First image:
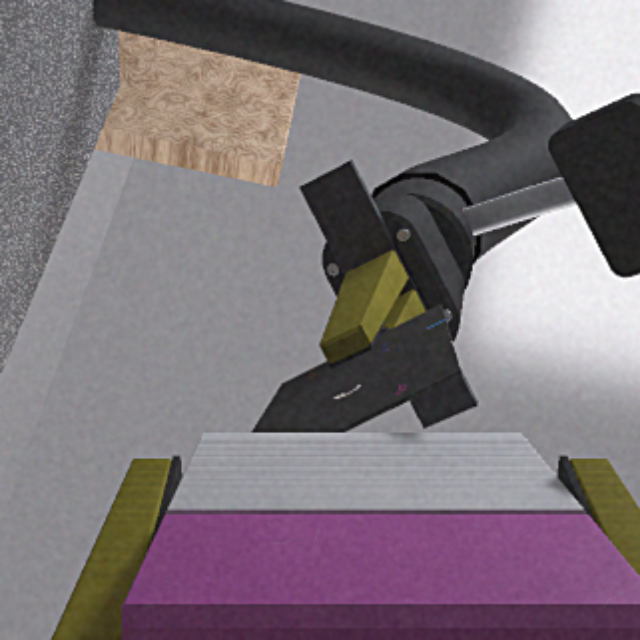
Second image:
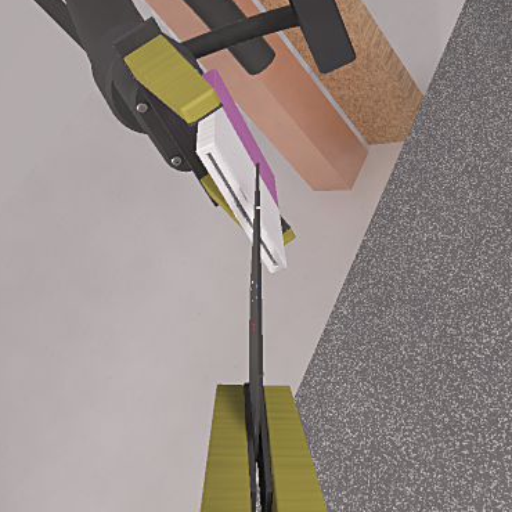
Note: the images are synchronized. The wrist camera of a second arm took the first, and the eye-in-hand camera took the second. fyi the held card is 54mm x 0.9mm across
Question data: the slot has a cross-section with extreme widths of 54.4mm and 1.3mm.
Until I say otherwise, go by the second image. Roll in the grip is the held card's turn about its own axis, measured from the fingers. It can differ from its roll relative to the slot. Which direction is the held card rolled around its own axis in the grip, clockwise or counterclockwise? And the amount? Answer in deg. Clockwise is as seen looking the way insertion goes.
0 degrees
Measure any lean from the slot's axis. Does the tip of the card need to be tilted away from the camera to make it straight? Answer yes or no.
no
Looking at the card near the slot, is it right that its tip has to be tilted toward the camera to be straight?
Yes
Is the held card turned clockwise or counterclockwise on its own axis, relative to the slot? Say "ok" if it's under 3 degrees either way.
Clockwise
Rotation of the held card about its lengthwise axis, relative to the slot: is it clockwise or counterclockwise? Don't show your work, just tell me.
Clockwise
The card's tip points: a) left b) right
b
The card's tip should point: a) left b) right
a
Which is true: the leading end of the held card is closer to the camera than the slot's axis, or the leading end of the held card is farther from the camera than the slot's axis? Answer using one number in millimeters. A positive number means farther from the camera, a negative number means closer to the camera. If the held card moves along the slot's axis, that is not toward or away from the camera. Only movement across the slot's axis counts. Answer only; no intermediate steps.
3.9
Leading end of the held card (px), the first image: (336, 434)
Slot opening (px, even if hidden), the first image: (361, 450)
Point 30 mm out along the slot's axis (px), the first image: (354, 405)
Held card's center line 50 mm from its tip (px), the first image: (353, 373)
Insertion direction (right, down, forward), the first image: [0.00, -0.03, -1.00]
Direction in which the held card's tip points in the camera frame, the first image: [-0.11, -0.03, -0.99]
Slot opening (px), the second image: (244, 214)
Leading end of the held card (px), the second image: (254, 233)
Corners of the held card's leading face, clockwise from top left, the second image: (256, 166), (259, 166), (252, 292), (249, 292)
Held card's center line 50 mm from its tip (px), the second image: (254, 341)
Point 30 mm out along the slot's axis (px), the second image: (248, 275)
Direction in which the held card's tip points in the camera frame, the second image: [0.07, -0.47, 0.88]
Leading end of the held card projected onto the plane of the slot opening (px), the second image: (253, 222)
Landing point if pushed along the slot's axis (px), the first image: (337, 444)
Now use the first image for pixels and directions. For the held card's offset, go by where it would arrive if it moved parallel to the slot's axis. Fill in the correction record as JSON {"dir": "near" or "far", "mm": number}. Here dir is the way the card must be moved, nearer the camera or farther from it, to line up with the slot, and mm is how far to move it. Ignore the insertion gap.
{"dir": "far", "mm": 1.7}
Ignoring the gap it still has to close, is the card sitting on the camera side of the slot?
Yes
